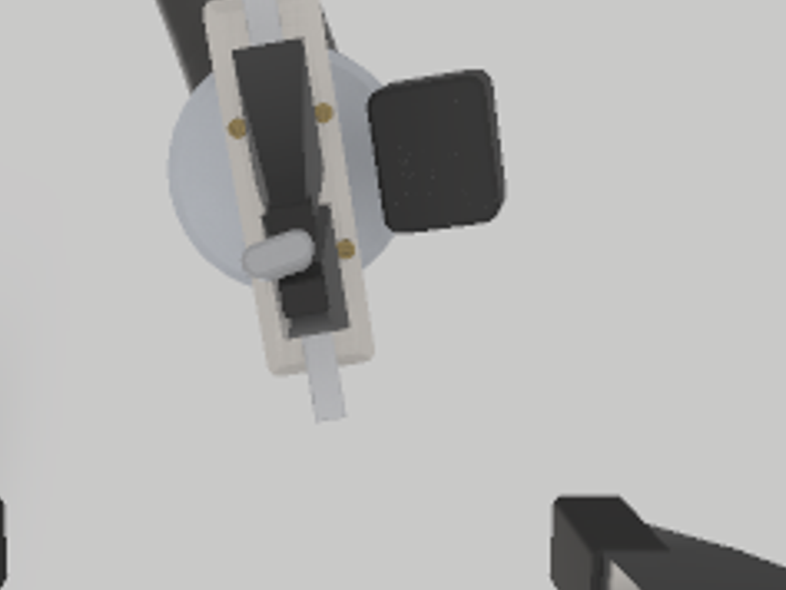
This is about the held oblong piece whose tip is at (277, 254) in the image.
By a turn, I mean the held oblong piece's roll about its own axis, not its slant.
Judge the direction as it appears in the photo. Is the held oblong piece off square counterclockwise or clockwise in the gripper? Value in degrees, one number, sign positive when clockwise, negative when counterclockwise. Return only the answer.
-9.4
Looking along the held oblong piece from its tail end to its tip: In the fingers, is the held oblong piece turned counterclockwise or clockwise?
clockwise
